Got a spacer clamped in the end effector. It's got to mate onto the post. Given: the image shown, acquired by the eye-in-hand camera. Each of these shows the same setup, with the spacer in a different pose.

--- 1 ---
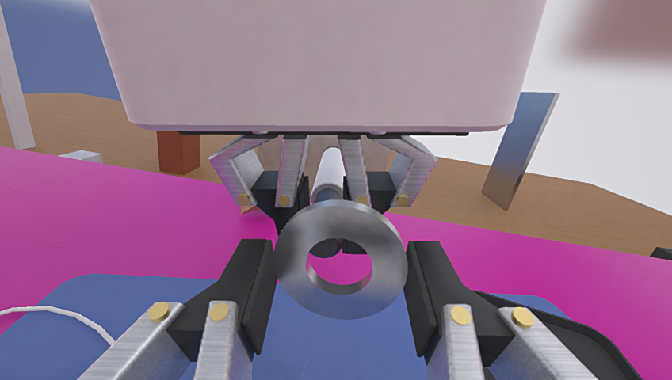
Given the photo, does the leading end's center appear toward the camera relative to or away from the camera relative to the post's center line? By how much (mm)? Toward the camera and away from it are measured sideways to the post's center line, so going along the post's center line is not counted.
0.0 mm

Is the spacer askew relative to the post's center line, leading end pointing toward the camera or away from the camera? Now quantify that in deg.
toward, 1 degree

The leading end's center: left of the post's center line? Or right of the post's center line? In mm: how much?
right, 6.6 mm

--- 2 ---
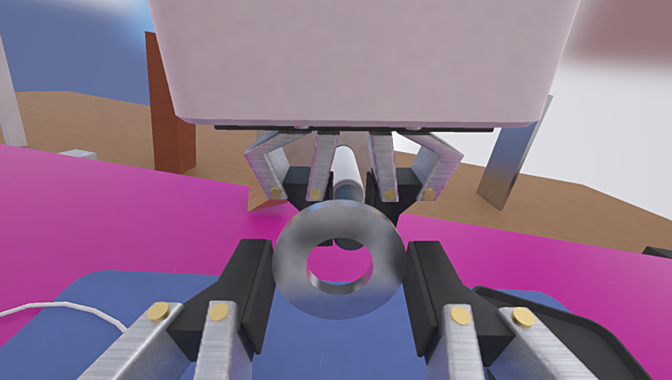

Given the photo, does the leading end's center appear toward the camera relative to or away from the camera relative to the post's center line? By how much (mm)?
away, 0.9 mm

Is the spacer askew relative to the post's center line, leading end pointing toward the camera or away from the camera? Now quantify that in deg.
0 degrees

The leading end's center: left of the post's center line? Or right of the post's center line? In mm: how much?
left, 5.1 mm
